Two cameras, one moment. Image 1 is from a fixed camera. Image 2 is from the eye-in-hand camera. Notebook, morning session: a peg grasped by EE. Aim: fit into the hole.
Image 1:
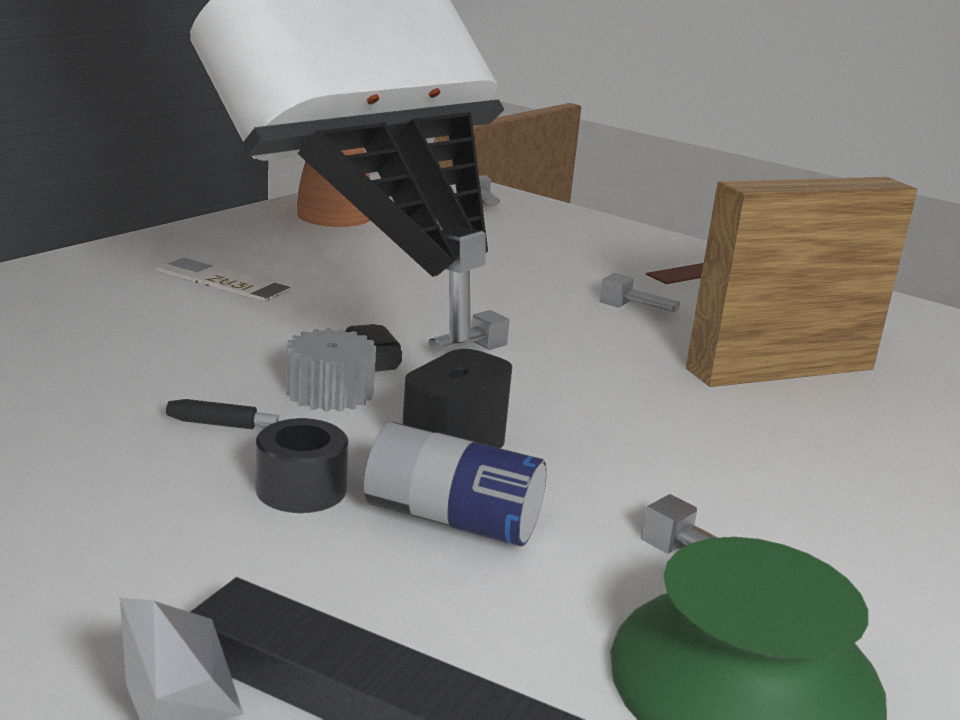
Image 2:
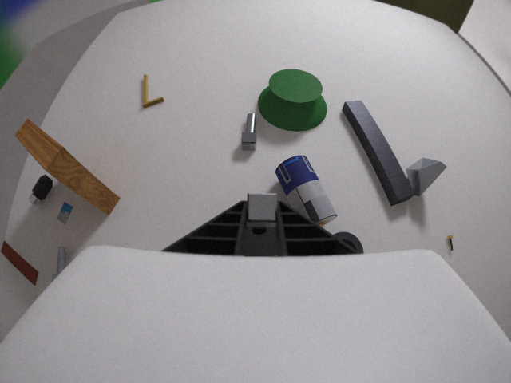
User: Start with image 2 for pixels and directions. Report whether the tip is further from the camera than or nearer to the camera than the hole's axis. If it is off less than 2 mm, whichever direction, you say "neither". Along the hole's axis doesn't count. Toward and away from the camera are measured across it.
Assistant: neither
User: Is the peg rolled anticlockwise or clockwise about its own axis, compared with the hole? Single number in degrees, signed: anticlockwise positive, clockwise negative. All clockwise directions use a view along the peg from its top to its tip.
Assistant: -9
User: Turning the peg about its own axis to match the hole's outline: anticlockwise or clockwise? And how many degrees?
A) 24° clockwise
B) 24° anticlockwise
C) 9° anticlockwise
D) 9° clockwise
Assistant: C
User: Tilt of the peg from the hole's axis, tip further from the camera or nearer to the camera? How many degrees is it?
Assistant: 5° further
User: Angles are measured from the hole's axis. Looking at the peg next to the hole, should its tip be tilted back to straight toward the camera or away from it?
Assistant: Its tip should be tilted back toward the camera.
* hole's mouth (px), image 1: (458, 372)
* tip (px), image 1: (460, 340)
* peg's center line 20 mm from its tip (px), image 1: (459, 293)
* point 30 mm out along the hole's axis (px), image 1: (463, 305)
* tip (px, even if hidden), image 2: (259, 224)
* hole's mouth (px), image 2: (259, 230)
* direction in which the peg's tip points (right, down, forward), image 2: [-0.01, 0.33, 0.94]
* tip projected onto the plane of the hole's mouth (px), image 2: (259, 230)
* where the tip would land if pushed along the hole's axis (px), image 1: (457, 372)
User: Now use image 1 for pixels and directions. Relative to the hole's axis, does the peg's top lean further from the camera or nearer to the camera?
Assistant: further
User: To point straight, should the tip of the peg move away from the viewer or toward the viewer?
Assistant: away
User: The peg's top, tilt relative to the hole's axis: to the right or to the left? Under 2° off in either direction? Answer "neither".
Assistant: left
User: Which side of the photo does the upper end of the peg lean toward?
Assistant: The left.
